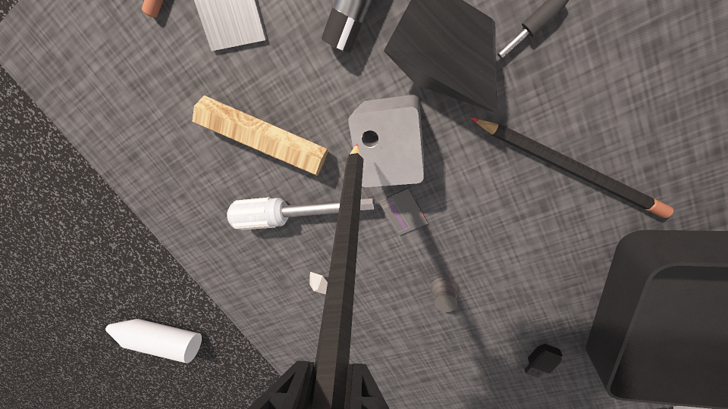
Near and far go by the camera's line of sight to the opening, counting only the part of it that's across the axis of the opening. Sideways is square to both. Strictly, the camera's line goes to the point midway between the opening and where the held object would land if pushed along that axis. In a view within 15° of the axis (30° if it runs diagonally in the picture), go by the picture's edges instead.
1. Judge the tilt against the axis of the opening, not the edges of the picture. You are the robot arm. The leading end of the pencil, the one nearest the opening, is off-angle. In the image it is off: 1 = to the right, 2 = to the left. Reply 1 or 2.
2
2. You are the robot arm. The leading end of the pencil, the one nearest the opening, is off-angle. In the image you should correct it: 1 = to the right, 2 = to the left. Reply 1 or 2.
1
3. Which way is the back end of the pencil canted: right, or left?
It's canted right.
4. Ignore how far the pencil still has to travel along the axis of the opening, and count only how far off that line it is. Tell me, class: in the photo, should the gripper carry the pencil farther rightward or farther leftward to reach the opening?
It should carry it farther rightward.
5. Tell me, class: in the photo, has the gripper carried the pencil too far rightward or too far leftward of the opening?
It has carried it too far leftward.
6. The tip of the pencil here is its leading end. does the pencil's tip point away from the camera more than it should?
no
